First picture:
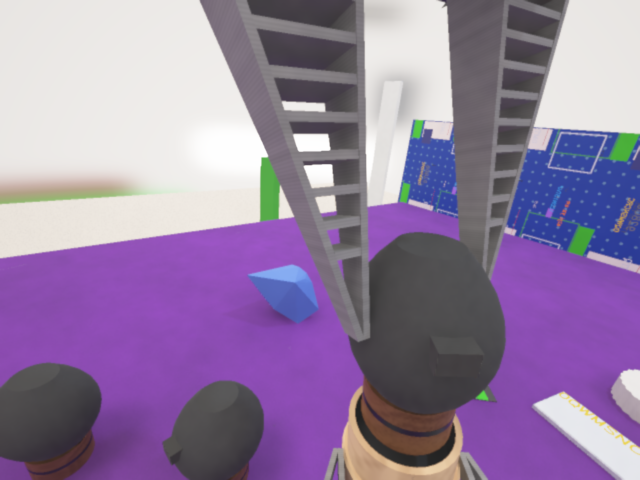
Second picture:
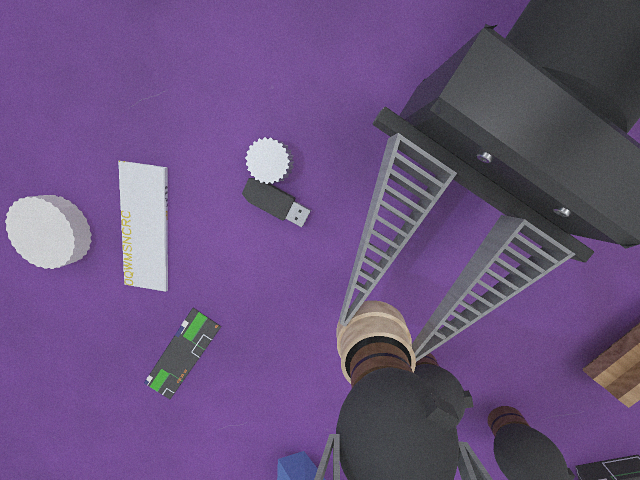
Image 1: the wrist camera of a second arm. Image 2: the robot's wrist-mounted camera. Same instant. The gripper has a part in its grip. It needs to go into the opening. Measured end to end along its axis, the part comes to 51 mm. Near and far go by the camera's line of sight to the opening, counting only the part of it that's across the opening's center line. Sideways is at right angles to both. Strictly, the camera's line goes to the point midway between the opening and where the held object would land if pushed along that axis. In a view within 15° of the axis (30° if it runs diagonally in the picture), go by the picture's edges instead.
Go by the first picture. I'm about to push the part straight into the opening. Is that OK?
Yes. It's lined up and straight, so guide it straight in.

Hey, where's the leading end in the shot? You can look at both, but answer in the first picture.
(404,414)

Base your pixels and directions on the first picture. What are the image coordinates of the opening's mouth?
(403,417)

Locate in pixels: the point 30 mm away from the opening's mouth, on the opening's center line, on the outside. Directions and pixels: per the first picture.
(417,328)

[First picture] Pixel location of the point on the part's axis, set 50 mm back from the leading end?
(430,247)

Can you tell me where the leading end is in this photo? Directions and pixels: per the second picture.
(379,365)

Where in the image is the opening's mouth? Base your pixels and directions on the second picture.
(378,364)

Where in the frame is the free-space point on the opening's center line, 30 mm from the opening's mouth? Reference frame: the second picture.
(391,428)

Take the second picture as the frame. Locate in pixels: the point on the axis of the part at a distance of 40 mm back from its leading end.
(400,463)

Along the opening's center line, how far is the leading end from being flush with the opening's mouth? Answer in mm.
1.4 mm

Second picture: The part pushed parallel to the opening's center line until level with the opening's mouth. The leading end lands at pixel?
(378,363)

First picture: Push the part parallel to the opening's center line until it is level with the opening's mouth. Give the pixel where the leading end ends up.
(403,418)
